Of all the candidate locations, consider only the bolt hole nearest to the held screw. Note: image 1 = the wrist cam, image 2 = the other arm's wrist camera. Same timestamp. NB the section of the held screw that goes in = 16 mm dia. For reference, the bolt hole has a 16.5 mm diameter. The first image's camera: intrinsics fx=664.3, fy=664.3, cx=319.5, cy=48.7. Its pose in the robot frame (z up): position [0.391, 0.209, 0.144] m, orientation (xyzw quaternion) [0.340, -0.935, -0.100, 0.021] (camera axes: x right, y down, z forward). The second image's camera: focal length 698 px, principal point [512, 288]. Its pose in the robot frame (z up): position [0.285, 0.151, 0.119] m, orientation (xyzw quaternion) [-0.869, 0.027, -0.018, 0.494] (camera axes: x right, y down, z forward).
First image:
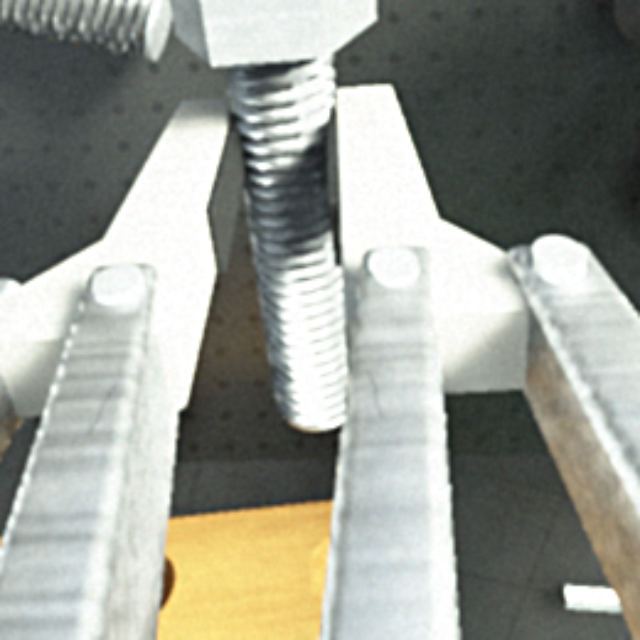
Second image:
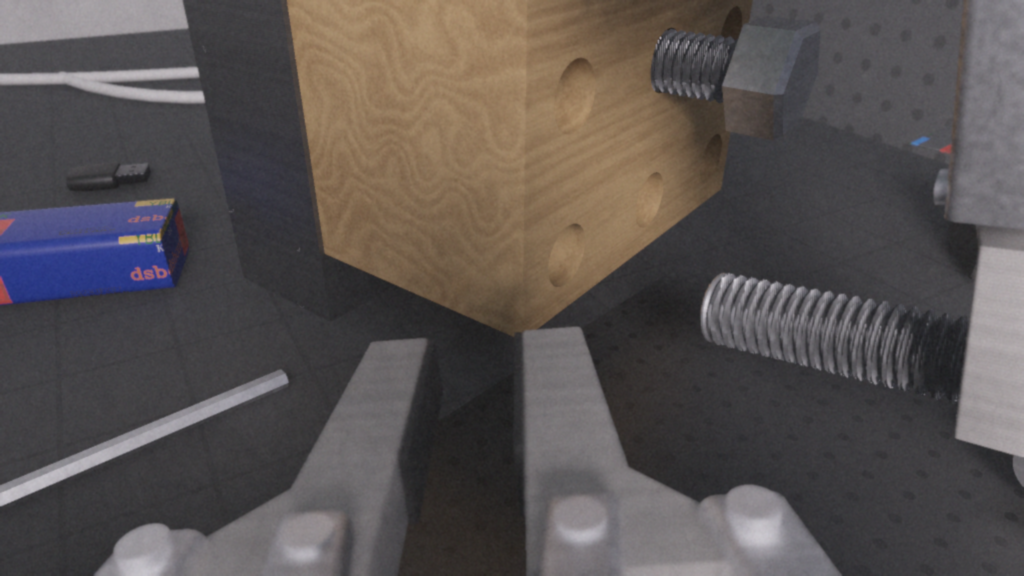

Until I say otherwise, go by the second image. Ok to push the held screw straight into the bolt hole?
Not yet. Tilt the held screw's back end 6.6° toward the bottom of the picture and 9.4° away from the viewer, pivoting on its tip. Then guide it straight in.
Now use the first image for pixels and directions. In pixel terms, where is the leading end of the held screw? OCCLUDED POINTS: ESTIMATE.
[318, 393]
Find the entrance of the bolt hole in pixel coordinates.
[349, 567]
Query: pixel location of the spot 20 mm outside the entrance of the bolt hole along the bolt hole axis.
[333, 481]
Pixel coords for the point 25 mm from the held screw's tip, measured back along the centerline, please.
[305, 286]
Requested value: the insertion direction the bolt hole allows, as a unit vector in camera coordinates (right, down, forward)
[0.16, 0.97, 0.19]
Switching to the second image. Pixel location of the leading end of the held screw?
[716, 307]
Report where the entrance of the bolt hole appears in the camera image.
[567, 255]
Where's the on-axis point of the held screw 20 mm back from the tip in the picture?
[809, 327]
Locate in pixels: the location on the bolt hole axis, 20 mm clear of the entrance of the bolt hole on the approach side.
[639, 280]
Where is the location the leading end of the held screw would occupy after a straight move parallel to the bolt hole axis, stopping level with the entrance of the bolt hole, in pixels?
[567, 255]
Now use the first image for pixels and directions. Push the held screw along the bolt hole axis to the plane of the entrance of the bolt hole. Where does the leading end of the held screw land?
[349, 567]
